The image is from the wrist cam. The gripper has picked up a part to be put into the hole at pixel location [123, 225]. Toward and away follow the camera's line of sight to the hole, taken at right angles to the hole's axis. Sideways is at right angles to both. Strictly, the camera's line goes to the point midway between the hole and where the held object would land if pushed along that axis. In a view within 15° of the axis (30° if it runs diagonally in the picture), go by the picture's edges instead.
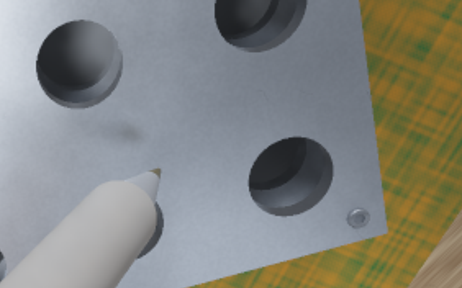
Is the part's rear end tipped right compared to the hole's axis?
No
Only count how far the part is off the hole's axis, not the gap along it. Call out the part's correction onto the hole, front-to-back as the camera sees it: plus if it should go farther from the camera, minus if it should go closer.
+12.5 mm
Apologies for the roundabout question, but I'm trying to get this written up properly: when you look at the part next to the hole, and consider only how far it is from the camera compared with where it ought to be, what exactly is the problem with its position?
It's too close to the camera
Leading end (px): [158, 171]
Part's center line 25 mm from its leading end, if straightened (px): [180, 216]
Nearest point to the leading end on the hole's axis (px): [129, 246]
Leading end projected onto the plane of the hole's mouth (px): [149, 154]
